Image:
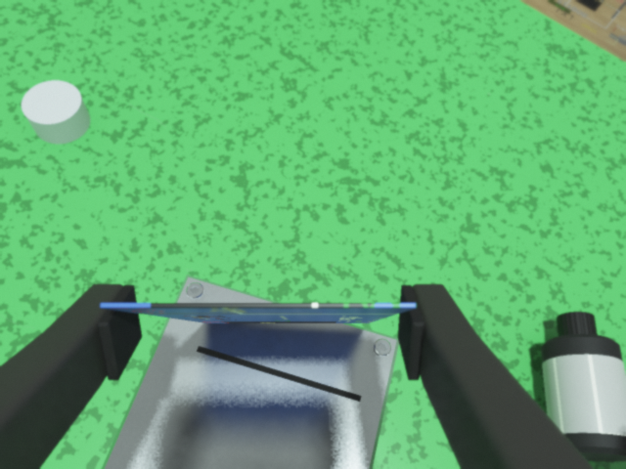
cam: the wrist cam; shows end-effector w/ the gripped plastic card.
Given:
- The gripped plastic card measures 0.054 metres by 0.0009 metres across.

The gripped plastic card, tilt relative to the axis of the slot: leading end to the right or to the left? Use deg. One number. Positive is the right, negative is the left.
4

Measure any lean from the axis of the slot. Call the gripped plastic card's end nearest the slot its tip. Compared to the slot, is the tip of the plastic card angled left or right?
Right.

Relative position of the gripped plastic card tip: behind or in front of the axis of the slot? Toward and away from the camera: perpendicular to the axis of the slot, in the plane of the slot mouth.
behind

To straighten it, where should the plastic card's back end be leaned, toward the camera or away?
It should be leaned away from the camera.

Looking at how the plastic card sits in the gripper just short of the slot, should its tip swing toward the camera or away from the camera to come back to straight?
Its tip should swing 17° toward the camera.

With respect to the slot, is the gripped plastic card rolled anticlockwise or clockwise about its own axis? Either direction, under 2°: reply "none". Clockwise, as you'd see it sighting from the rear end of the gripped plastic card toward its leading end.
anticlockwise
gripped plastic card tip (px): (287, 322)
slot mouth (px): (278, 373)
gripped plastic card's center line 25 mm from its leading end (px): (282, 319)
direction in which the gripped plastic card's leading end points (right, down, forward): [0.00, 0.19, 0.98]

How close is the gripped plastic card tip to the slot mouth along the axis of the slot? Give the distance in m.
Can't tell exactly when looking along the axis: probably 0.0000 to 0.0100 m. A look from the side would settle it.
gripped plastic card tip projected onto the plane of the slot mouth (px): (287, 324)
